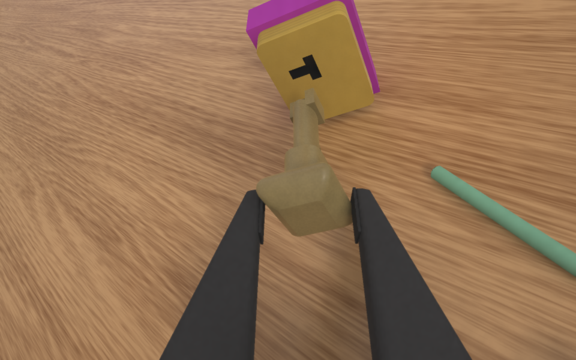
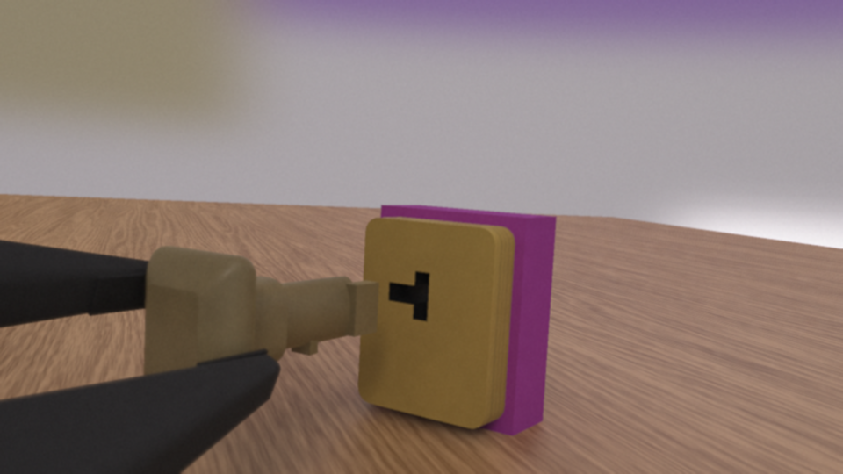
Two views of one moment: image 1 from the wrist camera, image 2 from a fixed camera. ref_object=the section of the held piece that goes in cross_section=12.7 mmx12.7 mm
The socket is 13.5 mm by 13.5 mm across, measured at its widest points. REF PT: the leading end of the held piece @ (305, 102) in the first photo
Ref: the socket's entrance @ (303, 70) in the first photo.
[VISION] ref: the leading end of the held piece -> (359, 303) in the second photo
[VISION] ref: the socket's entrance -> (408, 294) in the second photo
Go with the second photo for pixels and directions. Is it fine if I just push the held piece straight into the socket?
Yes. It's lined up and straight, so slide it straight in.
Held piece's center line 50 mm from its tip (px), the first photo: (308, 195)
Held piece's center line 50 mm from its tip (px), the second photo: (210, 328)
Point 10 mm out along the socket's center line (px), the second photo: (387, 297)
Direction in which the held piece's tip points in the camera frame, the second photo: [0.56, -0.04, 0.83]
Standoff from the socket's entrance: 22.0 mm
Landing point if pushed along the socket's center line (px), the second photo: (408, 295)
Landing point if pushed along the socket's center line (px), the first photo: (304, 71)
